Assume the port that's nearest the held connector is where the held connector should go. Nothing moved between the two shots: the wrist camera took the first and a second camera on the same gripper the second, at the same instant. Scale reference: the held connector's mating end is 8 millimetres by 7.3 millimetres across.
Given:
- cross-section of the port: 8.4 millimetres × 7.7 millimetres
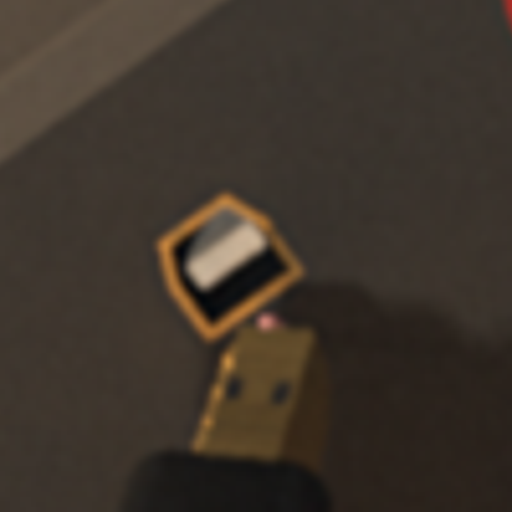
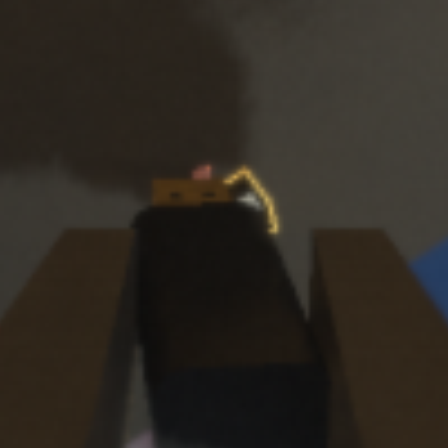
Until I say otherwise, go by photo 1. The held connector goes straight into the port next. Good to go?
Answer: No. Tilt the held connector's back end 6° right, pivoting on its leading end. Roll it 36° counterclockwise, as seen from its back end. Shift the held connector 6.0 mm left and 2.3 mm toward the camera. Then slide it straight in.
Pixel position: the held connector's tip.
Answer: (278, 372)
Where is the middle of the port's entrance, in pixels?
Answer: (224, 262)
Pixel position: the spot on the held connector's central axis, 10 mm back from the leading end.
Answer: (240, 498)
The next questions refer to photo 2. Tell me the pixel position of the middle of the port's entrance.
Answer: (234, 217)
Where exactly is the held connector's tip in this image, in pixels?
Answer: (187, 208)
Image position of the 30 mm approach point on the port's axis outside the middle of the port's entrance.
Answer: (240, 327)
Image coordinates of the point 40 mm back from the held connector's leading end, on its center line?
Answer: (230, 371)
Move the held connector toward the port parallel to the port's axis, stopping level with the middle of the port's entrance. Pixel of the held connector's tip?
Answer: (188, 189)
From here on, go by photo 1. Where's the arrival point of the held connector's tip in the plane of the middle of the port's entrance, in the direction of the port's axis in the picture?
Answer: (290, 305)
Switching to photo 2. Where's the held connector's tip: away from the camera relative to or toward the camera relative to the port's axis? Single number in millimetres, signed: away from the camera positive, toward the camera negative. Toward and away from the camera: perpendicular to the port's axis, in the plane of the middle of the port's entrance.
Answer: -3.6
